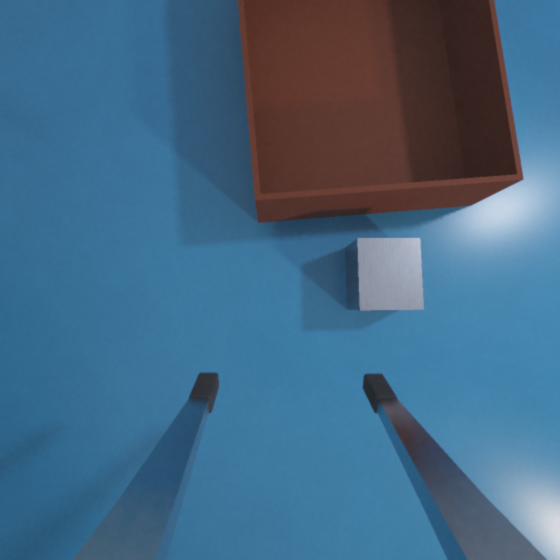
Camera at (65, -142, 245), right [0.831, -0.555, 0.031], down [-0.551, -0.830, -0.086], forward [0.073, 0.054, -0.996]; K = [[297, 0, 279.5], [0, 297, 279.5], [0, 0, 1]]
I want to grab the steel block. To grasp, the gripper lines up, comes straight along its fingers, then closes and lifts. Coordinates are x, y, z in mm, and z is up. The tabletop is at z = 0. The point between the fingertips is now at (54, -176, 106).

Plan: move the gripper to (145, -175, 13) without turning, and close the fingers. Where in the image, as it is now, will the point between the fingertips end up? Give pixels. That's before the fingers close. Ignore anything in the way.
(377, 284)

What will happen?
It's held firmly, and lifts cleanly.
